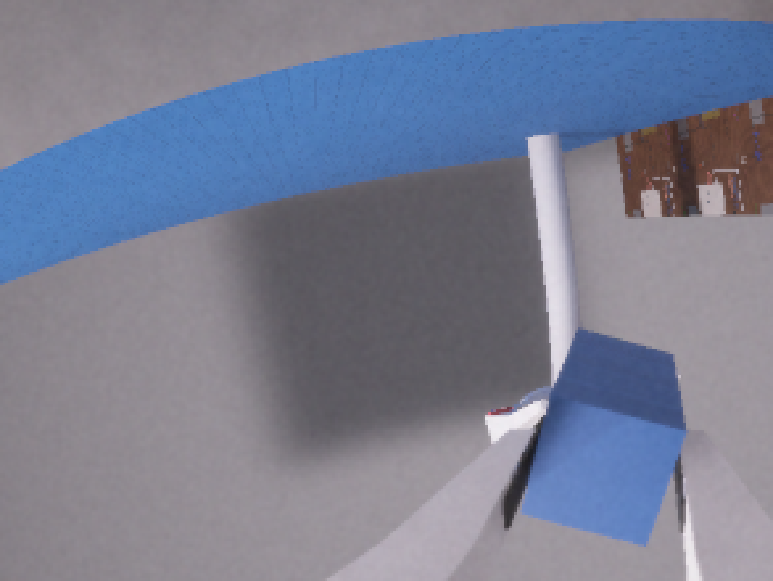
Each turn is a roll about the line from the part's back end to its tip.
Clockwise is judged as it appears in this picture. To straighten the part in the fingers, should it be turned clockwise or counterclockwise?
Counterclockwise
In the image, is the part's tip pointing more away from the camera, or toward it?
Away
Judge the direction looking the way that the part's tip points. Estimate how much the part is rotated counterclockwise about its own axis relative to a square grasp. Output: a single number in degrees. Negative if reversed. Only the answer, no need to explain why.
-16.0
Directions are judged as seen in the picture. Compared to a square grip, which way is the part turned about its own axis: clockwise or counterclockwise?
Clockwise
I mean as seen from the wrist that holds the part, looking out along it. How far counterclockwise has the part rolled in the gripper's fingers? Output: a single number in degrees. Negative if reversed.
-16.0
